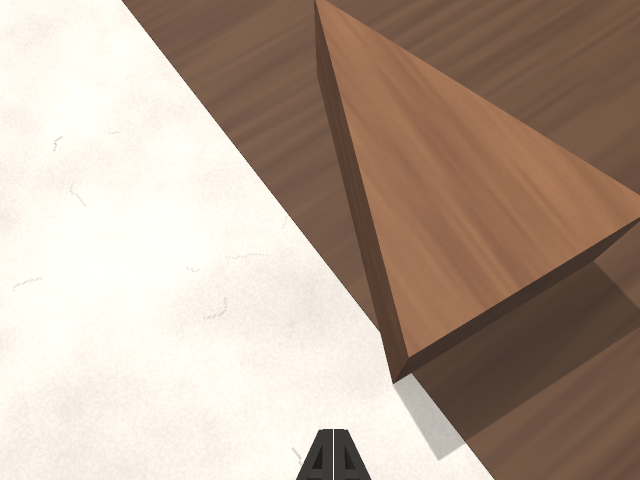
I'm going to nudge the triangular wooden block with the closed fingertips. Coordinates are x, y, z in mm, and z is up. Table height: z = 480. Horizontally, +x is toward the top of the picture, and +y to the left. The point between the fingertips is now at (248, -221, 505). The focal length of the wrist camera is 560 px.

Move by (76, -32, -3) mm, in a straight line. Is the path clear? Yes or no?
No
